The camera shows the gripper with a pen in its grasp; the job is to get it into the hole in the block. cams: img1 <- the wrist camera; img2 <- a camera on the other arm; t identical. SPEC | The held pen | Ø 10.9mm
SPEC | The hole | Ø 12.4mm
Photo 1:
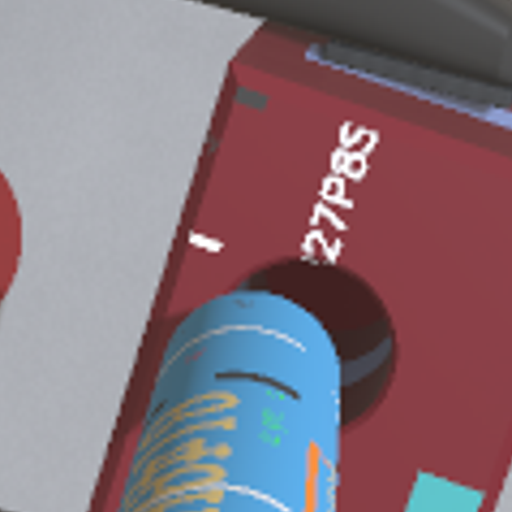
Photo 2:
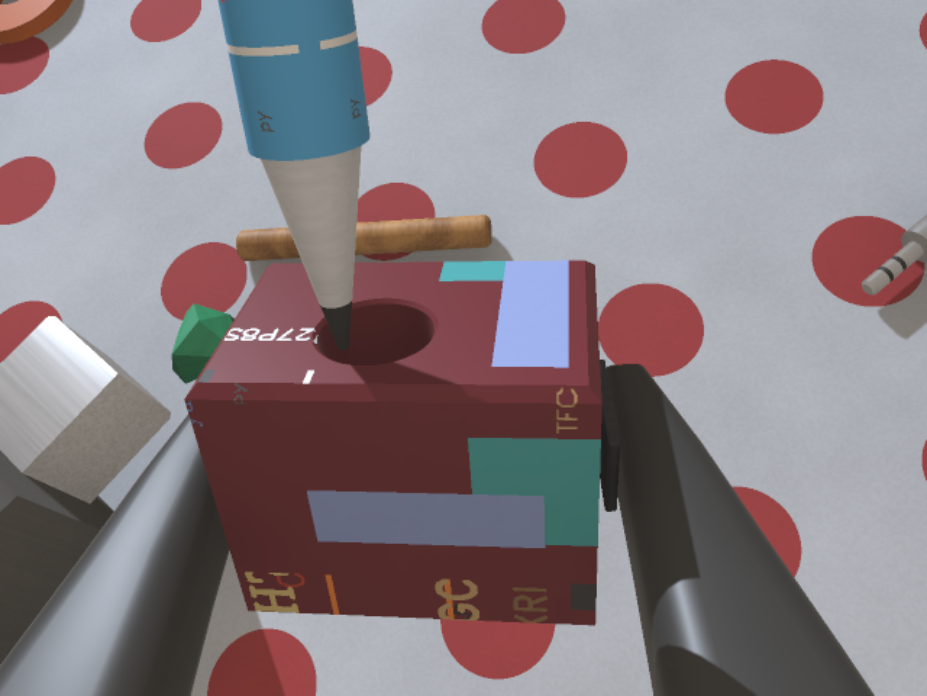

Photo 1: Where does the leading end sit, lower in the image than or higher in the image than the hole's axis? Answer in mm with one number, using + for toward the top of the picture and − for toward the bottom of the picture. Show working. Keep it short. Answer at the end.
Leading end at [263, 299], hole at [301, 350]
Gap along the axis ≈ 0.1 mm
Pushed straight in, it lands at [264, 298]
Its miss has a component of 51.1 px toward the top of the picture
Scale that way ≈ 14.25 px/mm
Offset = 51.1 / 14.25 = 3.6 mm
Answer: 3.6

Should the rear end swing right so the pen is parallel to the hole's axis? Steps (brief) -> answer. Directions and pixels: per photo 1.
Leading end at [263, 299]
30 mm back along its center line: [243, 421]
If it were straight, that would be at [206, 418]
The difference has a component of 37.4 px right
At about 17.29 px/mm, that's 37.4 / 17.29 = 2.2 mm
Its rear end leans asin(2.2 / 30) = 4° that way, so its leading end points left
Answer: no
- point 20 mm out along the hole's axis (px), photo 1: [270, 431]
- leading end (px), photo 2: [343, 347]
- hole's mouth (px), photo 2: [375, 329]
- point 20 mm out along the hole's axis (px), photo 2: [349, 145]
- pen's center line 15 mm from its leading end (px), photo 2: [320, 206]
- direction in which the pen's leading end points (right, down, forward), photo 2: [0.08, 0.87, 0.48]
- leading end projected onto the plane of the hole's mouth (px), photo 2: [343, 348]

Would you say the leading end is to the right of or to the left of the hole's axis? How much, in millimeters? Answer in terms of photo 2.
3.5 mm left

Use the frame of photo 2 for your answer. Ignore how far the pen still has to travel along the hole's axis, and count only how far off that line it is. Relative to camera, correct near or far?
Far
